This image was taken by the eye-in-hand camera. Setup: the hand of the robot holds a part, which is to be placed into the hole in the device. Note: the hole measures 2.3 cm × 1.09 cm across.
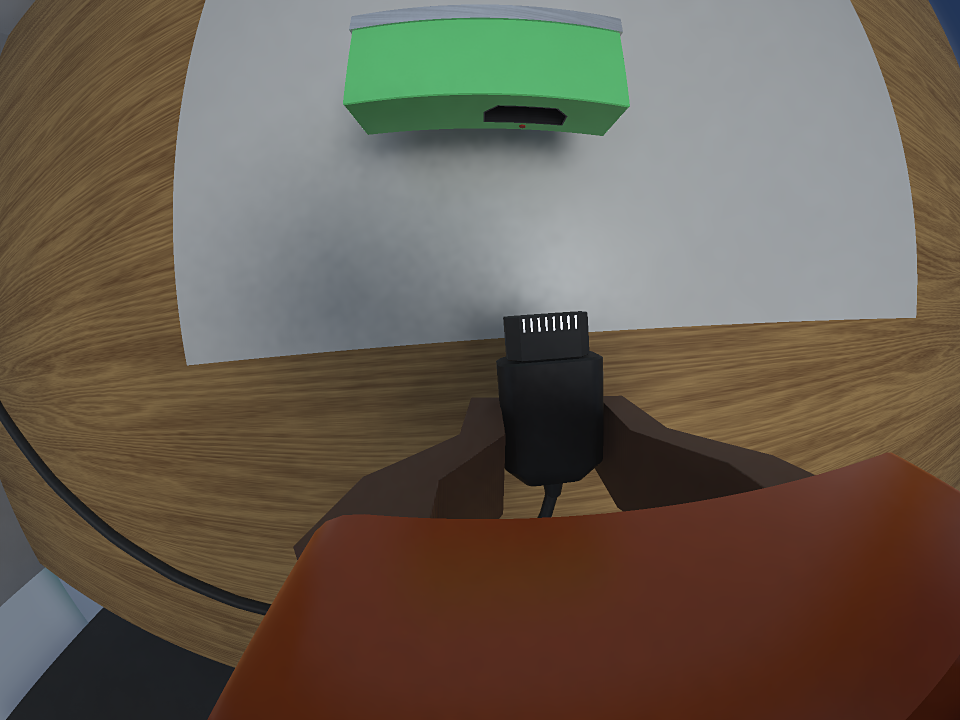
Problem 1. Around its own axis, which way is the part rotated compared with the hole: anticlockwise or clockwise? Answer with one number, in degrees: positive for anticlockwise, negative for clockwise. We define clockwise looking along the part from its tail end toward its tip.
0
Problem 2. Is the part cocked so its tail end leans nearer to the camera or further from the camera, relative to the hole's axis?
nearer
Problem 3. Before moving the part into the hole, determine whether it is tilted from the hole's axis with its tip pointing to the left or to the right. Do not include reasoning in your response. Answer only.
left
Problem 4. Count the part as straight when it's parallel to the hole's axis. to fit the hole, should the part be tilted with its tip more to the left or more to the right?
right
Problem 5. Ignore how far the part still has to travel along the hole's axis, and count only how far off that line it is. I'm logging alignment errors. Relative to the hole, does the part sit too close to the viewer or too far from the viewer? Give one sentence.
It sits too close to the viewer.
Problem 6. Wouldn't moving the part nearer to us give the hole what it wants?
No
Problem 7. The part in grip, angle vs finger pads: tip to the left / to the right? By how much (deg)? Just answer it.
5° left
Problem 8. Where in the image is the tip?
(546, 314)
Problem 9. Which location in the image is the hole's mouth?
(525, 115)
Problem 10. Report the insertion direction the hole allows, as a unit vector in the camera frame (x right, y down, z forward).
[0.00, -0.98, -0.21]
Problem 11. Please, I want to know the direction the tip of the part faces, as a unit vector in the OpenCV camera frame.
[-0.08, -0.98, -0.16]
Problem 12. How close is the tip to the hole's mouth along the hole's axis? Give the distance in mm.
58.1 mm
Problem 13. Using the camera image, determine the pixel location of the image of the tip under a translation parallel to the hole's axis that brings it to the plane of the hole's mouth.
(543, 111)
